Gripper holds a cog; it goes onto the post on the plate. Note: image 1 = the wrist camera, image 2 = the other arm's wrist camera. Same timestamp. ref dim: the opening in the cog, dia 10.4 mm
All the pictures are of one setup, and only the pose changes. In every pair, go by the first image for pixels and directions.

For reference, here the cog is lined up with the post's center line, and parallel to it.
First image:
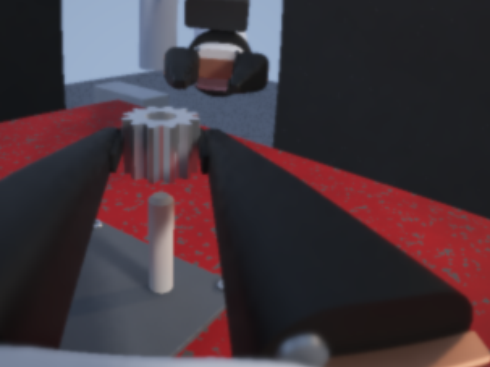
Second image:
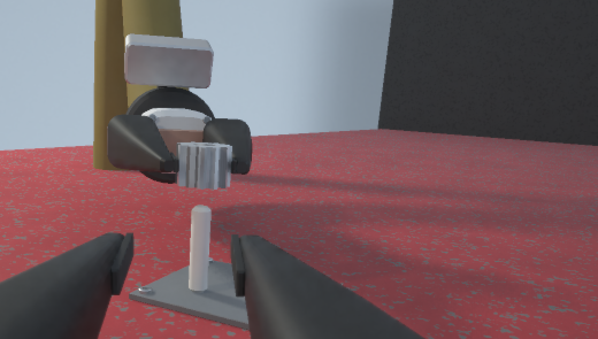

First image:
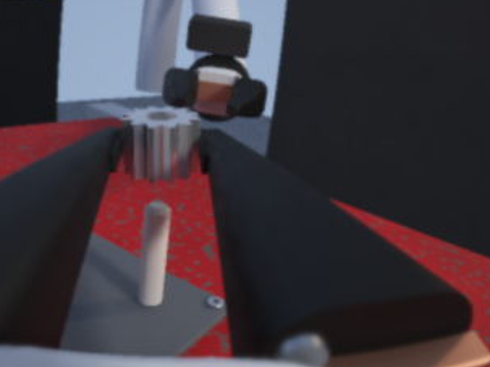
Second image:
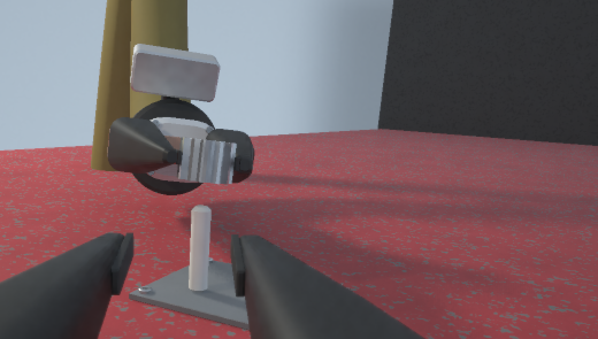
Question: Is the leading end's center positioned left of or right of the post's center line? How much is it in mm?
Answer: left, 0.2 mm

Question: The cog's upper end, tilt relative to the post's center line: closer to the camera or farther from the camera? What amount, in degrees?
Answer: closer, 3.8°
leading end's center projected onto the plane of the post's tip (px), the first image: [157, 202]

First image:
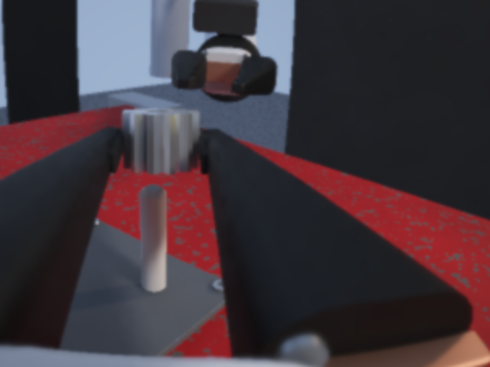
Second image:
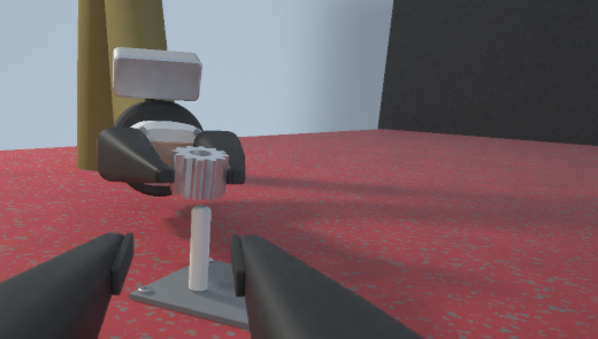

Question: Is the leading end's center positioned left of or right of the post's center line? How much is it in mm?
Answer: right, 2.7 mm

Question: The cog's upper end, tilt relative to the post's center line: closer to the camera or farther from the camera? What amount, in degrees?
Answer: farther, 8.7°
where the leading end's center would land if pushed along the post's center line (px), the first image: [160, 185]
